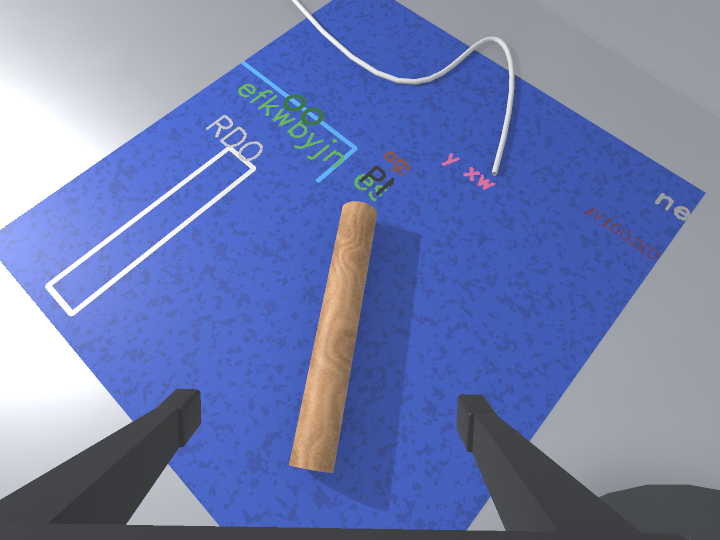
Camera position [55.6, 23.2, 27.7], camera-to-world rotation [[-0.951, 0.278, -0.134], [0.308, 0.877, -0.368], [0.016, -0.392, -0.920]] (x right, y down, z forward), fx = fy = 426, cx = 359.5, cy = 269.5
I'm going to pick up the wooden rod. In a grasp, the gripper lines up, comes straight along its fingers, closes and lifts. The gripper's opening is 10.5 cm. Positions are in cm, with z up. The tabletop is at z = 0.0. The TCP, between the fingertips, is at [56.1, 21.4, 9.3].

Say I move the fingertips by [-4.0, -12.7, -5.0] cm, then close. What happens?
The fingers miss it, and close on air.
